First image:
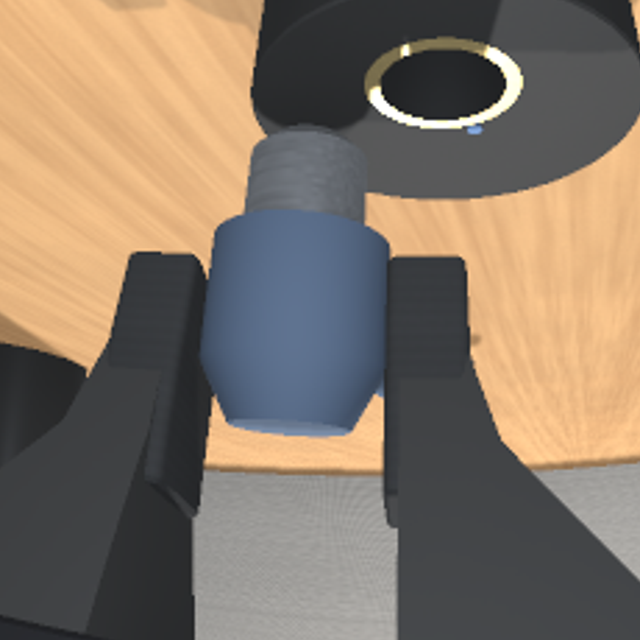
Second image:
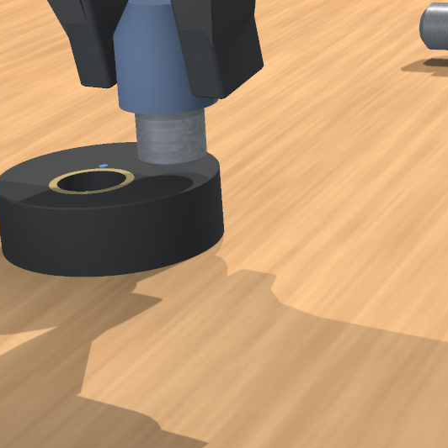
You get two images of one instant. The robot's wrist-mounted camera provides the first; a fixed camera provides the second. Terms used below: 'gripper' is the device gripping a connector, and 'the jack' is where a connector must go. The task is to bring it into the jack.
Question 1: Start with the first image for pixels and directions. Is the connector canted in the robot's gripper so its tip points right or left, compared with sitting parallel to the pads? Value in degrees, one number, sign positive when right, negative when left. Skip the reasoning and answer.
1
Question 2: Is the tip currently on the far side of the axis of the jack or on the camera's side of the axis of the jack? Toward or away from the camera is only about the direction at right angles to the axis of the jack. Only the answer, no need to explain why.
Far side
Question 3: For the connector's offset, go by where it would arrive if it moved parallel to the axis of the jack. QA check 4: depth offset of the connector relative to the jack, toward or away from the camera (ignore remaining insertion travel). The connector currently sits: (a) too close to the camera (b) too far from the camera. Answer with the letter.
b
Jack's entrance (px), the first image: (443, 86)
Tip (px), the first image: (310, 145)
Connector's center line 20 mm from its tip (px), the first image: (298, 293)
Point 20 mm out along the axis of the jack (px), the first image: (447, 240)
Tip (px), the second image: (173, 164)
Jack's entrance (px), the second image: (91, 181)
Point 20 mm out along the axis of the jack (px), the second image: (82, 93)
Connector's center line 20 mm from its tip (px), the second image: (166, 74)
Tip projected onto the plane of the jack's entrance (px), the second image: (174, 179)
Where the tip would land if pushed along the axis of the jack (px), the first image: (312, 123)
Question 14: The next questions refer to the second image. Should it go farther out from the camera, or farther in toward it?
Farther out from the camera, 5 mm.
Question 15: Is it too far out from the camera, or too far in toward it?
Too far in toward the camera, 5 mm.
